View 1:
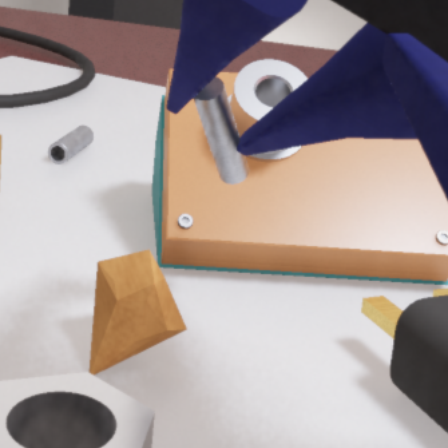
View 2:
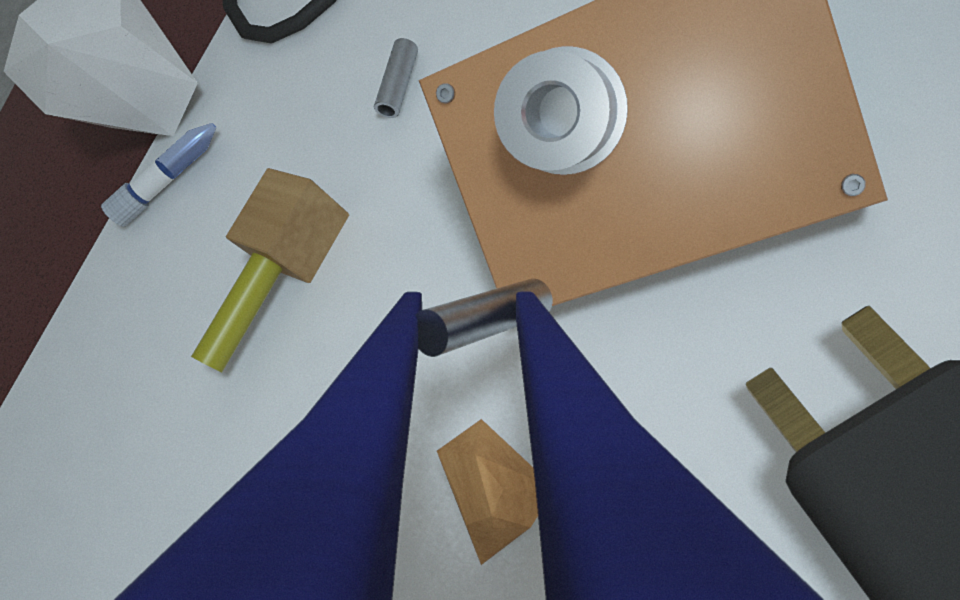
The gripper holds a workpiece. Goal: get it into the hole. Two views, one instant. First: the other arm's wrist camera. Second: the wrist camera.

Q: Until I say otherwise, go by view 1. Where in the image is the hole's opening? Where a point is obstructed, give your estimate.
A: (273, 91)
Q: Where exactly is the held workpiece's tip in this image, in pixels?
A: (234, 171)
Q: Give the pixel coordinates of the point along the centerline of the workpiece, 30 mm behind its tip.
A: (210, 97)
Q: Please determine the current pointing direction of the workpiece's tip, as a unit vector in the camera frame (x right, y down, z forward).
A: [0.27, 0.71, 0.66]
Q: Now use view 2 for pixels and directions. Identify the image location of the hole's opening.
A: (550, 111)
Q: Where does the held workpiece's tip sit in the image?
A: (535, 298)
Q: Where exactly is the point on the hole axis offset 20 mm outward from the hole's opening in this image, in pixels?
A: (529, 111)
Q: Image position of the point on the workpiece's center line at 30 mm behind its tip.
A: (441, 329)
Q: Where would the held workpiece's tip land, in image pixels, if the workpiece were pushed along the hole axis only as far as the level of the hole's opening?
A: (543, 289)
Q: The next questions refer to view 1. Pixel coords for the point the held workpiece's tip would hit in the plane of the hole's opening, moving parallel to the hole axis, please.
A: (229, 188)
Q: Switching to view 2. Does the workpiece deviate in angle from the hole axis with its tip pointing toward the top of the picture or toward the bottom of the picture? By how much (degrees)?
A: down, 1°
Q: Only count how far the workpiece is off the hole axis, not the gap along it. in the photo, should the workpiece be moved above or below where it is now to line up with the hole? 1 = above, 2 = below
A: 1
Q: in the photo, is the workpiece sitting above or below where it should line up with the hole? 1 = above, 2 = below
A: 2
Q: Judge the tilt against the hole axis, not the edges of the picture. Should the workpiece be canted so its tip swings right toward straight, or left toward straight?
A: Left
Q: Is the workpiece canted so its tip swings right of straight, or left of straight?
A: Right
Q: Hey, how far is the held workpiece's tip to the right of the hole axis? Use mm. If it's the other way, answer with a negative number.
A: -1
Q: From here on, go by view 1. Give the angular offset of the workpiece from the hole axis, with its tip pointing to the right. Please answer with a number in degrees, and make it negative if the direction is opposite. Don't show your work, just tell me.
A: 21
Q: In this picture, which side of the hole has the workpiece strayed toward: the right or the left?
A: It has strayed toward the left.
